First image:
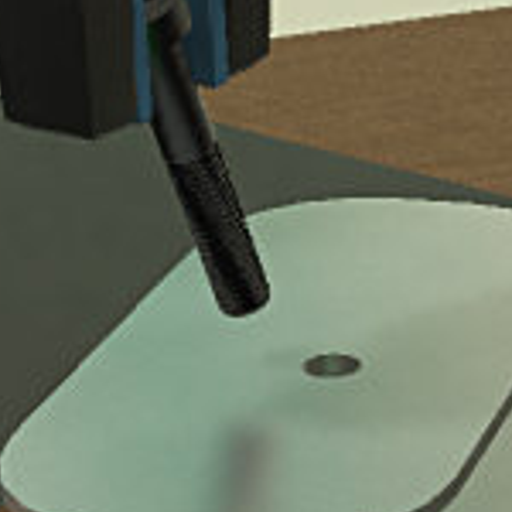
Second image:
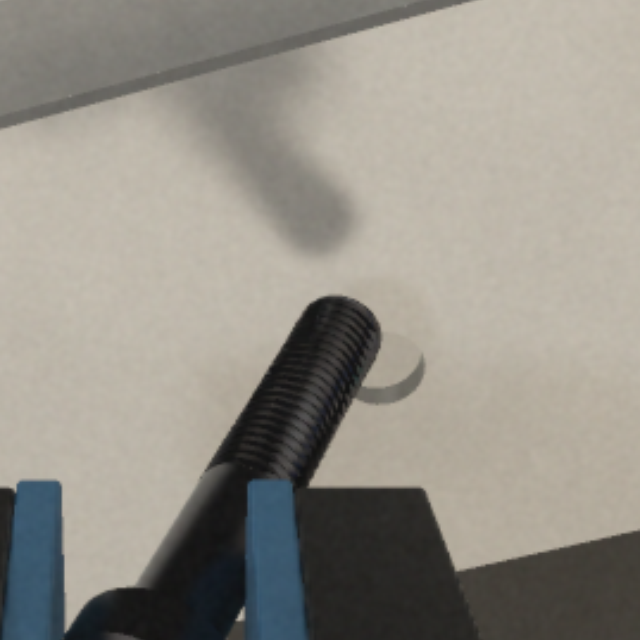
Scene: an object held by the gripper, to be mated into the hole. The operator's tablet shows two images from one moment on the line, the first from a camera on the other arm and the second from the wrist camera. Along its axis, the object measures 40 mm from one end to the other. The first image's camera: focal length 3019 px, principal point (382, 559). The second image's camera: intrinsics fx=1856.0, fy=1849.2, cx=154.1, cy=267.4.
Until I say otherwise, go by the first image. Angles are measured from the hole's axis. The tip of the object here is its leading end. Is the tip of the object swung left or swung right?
It's swung right.

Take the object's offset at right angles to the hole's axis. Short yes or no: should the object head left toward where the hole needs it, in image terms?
No

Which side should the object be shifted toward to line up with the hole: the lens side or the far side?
the lens side

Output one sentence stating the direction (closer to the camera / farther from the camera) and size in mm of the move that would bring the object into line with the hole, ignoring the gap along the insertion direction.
Move it 1.6 mm closer to the camera.

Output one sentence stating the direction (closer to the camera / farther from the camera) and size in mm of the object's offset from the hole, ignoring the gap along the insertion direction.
The object is 1.6 mm farther from the camera.

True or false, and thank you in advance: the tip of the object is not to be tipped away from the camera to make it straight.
True
